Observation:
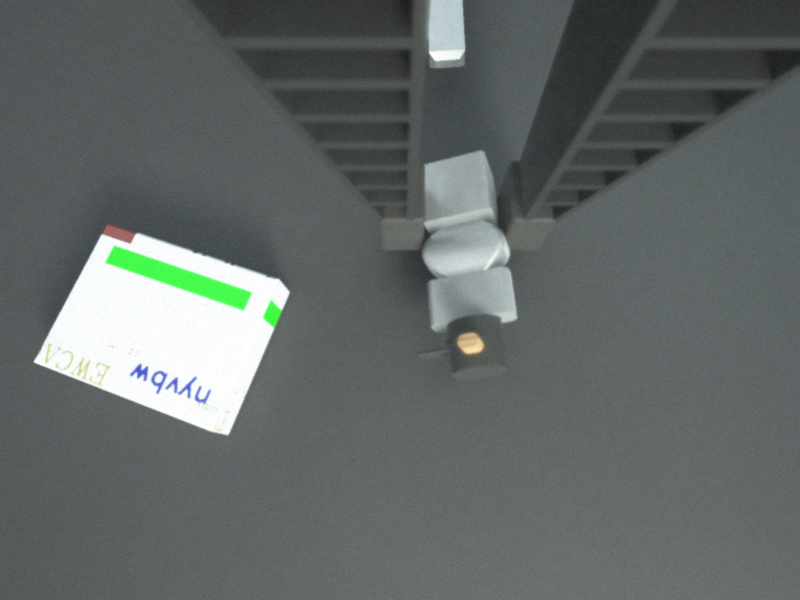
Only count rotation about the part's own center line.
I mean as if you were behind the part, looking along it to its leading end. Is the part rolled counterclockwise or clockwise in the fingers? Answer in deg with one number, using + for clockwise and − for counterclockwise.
-19

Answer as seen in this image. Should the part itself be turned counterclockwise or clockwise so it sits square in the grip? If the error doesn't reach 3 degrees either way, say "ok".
clockwise

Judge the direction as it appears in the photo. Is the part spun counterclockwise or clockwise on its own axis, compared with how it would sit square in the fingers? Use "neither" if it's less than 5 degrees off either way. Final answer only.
counterclockwise

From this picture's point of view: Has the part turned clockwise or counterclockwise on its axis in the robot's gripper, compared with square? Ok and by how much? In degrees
counterclockwise, 19 degrees
